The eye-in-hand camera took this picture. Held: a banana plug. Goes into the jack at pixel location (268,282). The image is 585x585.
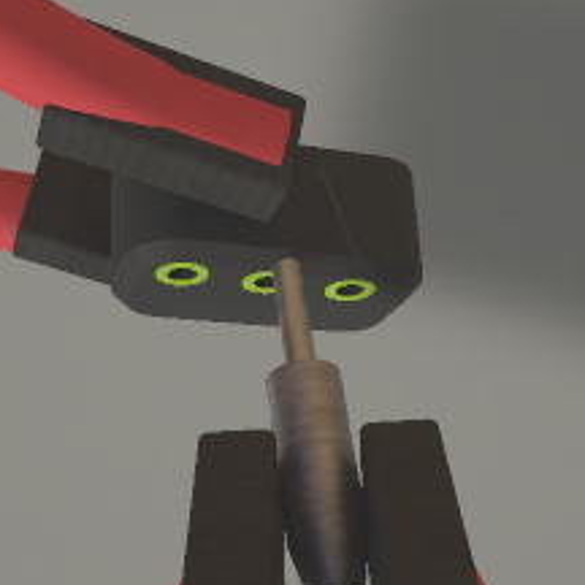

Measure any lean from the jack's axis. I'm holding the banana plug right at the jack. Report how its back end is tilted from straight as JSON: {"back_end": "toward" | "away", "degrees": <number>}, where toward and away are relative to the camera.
{"back_end": "toward", "degrees": 10.7}
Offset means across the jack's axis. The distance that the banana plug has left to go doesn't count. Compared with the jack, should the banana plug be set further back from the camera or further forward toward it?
Further back
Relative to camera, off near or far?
Near
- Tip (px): [285, 264]
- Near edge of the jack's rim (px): [267, 276]
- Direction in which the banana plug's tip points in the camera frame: [-0.10, -0.85, 0.51]
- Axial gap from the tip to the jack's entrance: 0.4 mm
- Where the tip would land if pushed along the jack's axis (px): [285, 261]
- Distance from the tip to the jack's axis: 7.1 mm
